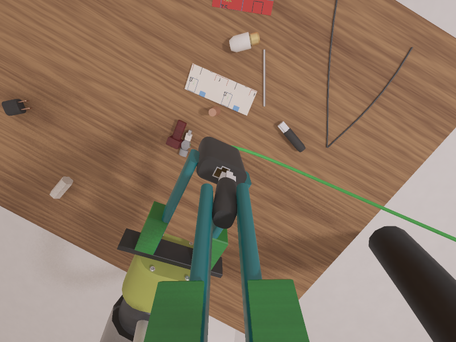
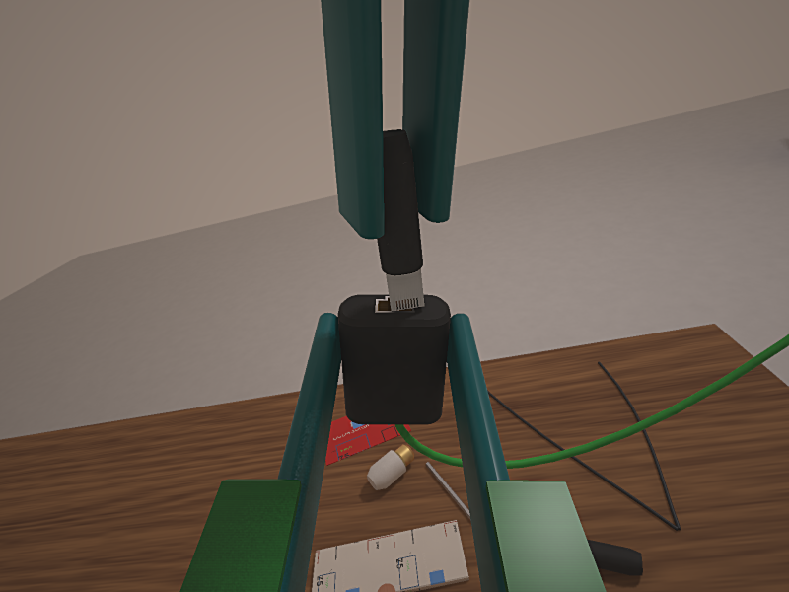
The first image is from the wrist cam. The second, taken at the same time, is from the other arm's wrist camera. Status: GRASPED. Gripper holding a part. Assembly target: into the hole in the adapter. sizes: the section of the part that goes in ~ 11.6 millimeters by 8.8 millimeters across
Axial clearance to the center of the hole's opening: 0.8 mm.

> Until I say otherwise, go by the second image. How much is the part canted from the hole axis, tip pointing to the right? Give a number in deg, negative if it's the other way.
7
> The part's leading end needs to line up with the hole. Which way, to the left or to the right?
left
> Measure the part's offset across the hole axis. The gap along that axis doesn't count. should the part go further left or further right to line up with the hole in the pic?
further left
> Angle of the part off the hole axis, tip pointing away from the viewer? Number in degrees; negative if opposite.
0
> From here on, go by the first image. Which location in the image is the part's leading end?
(227, 177)
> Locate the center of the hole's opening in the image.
(222, 174)
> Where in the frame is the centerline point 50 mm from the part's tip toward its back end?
(224, 213)
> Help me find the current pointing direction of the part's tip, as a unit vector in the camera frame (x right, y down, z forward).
[0.03, -0.40, 0.92]
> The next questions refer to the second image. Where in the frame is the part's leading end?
(406, 304)
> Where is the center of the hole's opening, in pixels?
(394, 305)
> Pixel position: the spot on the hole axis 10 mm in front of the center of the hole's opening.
(394, 280)
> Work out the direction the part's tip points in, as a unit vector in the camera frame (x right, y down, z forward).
[0.12, 0.85, 0.50]
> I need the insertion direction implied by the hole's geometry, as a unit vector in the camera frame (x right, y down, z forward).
[0.00, 0.86, 0.52]
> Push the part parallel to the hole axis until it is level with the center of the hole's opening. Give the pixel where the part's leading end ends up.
(406, 306)
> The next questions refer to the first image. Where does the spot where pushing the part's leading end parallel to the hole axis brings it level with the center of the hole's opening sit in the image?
(227, 176)
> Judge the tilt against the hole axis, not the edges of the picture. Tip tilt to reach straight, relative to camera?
4° toward the camera.
